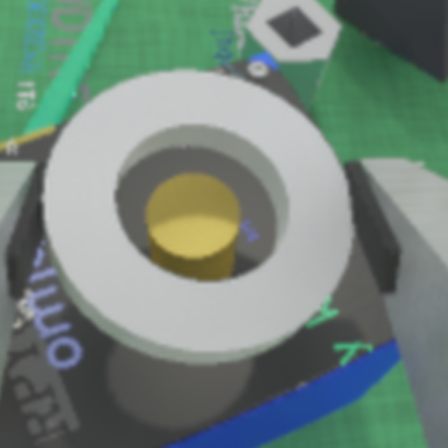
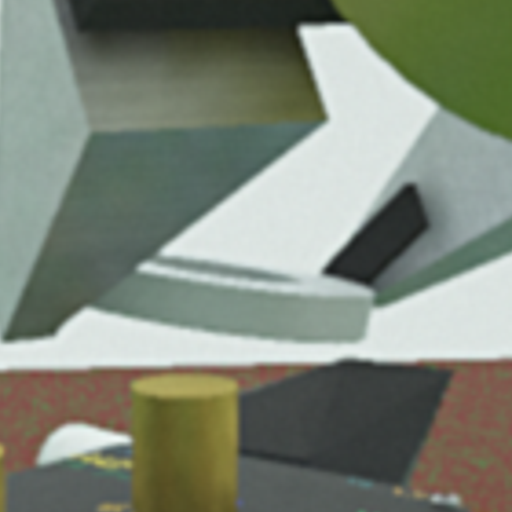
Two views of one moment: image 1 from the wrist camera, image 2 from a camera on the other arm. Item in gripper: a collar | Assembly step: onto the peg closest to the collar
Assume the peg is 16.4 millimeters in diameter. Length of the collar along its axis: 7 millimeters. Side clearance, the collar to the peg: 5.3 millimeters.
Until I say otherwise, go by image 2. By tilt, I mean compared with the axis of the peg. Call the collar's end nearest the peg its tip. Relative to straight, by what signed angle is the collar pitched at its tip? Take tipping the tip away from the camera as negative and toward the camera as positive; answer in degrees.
+4°
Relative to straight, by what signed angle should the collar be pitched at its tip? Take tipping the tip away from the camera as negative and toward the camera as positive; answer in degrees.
-4°
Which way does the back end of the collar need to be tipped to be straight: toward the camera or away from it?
The back end needs to be tipped toward the camera.
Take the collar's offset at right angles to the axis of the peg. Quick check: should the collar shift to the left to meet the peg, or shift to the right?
It should shift to the left.
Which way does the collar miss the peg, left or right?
right
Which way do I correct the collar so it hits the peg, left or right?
left
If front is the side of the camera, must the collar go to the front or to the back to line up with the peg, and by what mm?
To the back, 6 mm.
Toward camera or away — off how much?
6 mm toward the camera.
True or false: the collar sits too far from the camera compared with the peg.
False
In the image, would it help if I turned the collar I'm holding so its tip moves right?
Yes
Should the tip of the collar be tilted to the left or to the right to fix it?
The tip should be tilted to the right.
